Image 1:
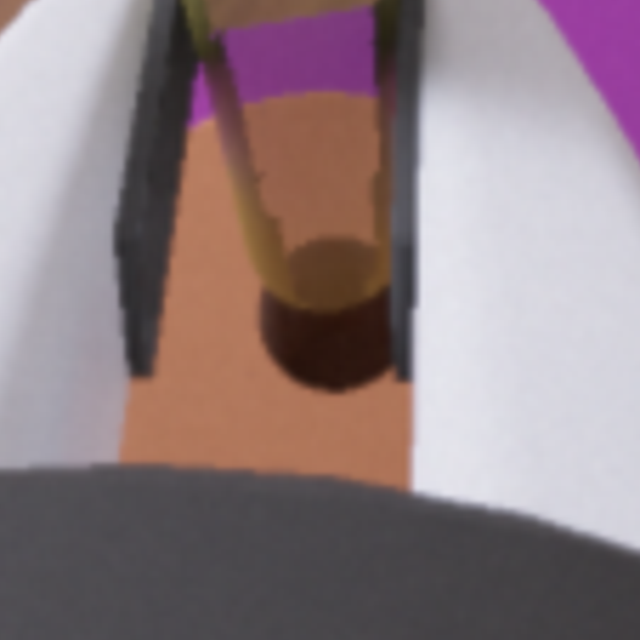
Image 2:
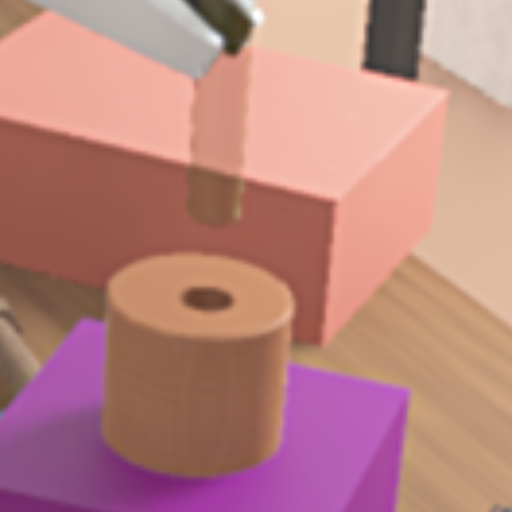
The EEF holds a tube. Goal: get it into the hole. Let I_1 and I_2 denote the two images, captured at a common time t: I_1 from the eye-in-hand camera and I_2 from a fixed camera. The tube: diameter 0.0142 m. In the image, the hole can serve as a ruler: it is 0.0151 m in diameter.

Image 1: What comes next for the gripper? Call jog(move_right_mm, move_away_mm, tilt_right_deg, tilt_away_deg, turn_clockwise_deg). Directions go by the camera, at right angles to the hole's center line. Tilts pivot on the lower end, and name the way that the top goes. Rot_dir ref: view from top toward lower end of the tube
jog(-0.2, -0.1, 0, 0, 0)
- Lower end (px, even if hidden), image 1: (327, 231)
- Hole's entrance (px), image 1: (336, 313)
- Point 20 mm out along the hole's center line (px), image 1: (327, 249)
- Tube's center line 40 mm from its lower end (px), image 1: (302, 53)
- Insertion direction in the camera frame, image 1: [0.01, 0.49, 0.87]
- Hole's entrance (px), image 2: (206, 299)
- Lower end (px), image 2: (212, 216)
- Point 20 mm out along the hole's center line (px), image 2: (211, 231)
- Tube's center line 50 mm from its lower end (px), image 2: (225, 34)
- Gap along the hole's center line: 24 mm
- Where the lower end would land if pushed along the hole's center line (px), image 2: (207, 299)
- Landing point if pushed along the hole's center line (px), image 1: (337, 311)
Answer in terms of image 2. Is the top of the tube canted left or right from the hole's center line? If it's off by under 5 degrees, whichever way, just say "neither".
neither
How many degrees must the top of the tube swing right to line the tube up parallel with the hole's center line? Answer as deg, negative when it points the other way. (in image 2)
0.0
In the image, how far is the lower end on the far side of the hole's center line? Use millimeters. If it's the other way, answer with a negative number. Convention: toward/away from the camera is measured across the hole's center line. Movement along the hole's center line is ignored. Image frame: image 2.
0
